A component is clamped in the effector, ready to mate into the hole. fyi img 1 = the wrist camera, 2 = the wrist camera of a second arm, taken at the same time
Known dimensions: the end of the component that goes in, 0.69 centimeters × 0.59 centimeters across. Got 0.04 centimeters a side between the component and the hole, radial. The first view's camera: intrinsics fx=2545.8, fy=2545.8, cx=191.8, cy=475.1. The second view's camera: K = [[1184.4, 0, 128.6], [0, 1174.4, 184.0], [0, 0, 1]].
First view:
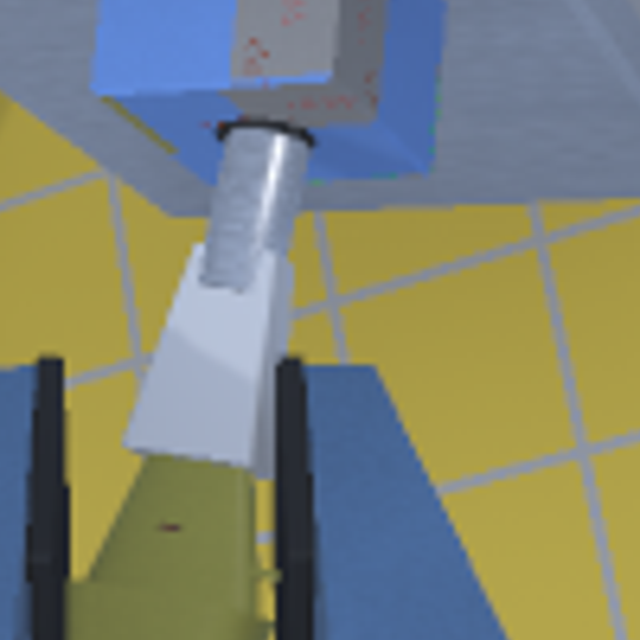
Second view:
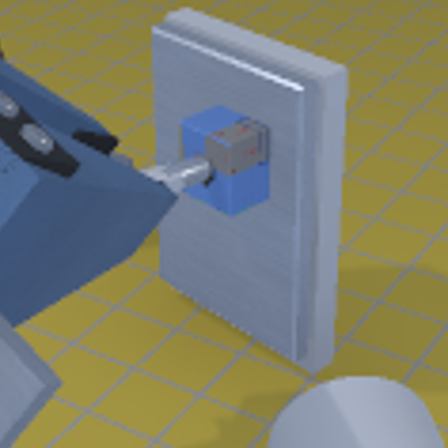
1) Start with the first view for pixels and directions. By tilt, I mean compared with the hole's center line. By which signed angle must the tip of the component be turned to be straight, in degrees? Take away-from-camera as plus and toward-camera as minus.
+5.0°

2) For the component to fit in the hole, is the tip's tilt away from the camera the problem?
No

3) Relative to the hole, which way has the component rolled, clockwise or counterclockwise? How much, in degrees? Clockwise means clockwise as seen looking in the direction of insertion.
Can't tell exactly from this view: somewhere between 19.0° clockwise and 12.0° counterclockwise. A closer look or another angle would help.

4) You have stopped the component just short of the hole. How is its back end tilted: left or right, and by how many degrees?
Left, 6.4°

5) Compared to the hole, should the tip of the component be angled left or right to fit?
Left.

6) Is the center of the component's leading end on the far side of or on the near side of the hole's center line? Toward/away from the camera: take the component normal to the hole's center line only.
Near side
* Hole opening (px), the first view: (265, 137)
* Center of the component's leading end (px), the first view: (269, 140)
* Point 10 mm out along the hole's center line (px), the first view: (252, 273)
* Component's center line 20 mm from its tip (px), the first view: (209, 418)
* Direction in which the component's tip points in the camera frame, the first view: [0.21, -0.97, 0.11]
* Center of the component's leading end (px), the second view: (204, 165)
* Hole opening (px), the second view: (204, 169)
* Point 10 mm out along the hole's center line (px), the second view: (173, 183)
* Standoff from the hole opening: 1 mm
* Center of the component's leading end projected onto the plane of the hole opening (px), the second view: (207, 164)
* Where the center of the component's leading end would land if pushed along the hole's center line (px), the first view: (270, 127)

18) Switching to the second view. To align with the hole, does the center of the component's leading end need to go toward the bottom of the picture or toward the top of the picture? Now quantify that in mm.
1 mm down

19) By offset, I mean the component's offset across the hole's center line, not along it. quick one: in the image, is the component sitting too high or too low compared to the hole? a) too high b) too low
a
